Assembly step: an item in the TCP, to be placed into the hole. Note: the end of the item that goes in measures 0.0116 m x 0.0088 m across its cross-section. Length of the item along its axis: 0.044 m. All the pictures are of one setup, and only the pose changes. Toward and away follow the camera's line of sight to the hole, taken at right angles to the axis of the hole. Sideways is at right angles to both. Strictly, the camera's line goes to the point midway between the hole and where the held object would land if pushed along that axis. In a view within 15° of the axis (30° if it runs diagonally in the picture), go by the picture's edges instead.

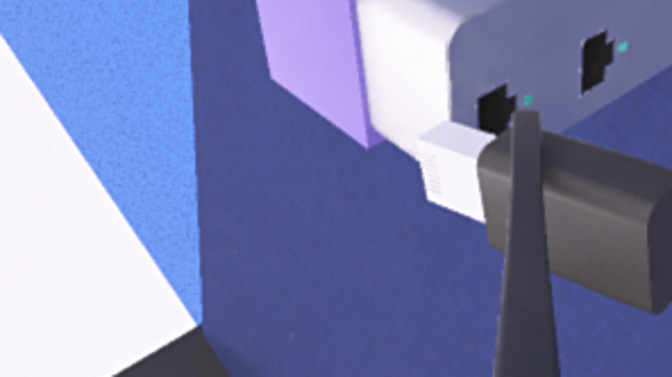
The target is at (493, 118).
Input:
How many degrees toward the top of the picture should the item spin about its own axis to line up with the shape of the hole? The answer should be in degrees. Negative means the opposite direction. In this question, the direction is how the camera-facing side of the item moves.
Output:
0
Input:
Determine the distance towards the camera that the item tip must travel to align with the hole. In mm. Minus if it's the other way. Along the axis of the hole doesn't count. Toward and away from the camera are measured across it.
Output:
-9
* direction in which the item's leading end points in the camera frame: [-0.78, -0.21, 0.60]
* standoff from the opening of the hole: 1 mm

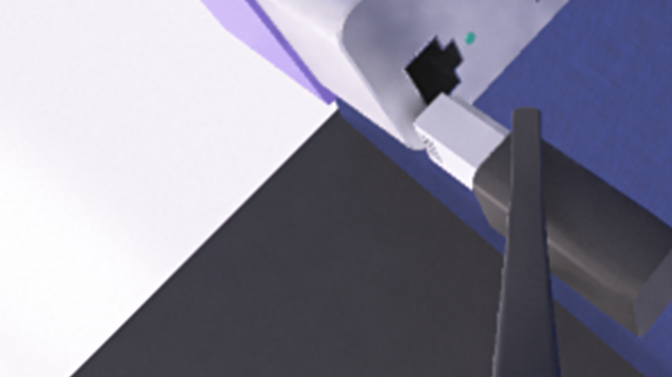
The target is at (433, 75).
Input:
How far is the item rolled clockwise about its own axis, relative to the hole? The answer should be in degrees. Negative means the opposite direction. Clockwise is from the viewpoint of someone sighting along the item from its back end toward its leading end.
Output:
2
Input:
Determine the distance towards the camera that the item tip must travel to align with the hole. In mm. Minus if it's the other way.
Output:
7
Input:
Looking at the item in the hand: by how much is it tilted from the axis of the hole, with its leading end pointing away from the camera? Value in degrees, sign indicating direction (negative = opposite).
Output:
-6
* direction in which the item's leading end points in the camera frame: [-0.75, -0.48, 0.46]
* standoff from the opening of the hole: 1 mm

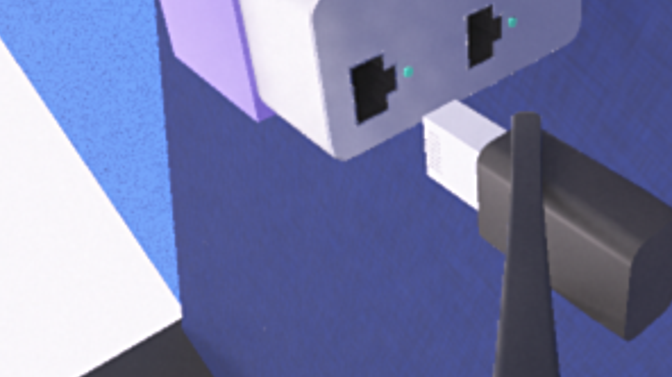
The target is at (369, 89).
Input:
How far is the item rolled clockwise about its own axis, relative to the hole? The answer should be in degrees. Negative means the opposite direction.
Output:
0
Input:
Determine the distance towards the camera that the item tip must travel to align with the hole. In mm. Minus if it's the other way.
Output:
0
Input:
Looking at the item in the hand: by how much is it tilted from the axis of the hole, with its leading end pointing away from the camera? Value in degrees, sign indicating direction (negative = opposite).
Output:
0
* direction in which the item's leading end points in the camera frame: [-0.70, -0.39, 0.59]
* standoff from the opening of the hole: 19 mm

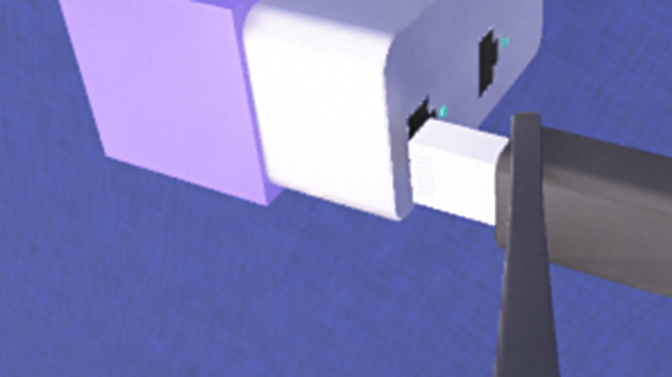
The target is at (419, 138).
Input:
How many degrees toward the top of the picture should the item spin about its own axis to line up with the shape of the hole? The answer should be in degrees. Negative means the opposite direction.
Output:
2
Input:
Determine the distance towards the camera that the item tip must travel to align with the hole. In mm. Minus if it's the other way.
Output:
-4
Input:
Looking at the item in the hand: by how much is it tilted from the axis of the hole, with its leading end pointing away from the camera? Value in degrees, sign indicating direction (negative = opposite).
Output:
0
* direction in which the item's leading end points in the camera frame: [-0.93, -0.22, 0.31]
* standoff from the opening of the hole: 3 mm

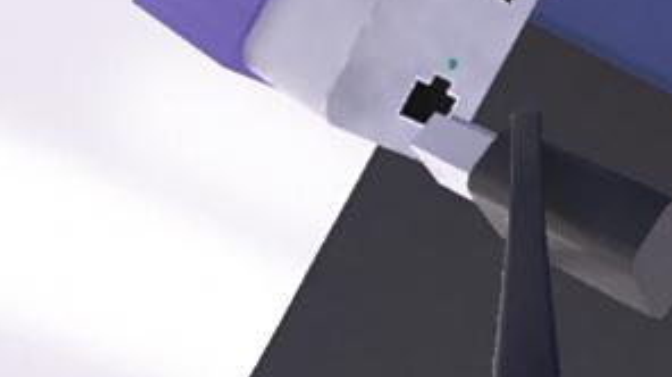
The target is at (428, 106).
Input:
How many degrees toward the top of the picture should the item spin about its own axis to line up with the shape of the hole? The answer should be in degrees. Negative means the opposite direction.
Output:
-20
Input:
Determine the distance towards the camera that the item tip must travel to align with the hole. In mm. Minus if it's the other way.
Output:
-4
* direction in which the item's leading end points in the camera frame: [-0.75, -0.30, 0.58]
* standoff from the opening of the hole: 10 mm
